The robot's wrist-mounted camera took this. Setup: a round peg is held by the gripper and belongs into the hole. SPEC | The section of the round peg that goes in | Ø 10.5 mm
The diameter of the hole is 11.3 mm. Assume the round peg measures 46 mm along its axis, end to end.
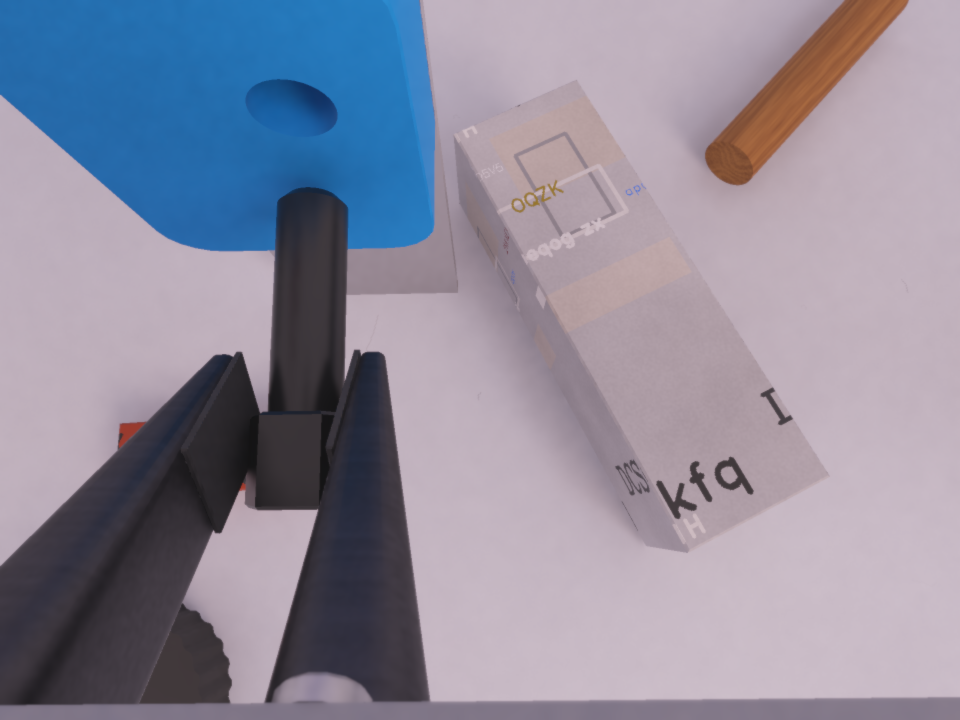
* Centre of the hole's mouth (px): (292, 110)
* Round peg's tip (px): (313, 198)
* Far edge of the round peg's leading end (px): (312, 208)
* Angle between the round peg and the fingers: 45°
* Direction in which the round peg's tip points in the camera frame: [-0.02, -0.98, 0.18]
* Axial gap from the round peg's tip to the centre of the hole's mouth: 3.2 mm
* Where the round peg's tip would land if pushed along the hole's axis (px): (314, 179)

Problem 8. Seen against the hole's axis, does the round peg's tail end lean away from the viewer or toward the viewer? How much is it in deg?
4° away

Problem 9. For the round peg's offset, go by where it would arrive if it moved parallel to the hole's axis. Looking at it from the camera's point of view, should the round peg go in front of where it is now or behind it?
front

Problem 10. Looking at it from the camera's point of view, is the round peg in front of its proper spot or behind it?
behind

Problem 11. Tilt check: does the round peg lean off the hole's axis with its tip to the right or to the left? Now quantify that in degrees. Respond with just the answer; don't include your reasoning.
1° left

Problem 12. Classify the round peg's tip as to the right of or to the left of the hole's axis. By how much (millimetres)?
3.6 mm right

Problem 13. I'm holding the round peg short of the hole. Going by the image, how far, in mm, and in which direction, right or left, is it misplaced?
3.6 mm, right
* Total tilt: 5°
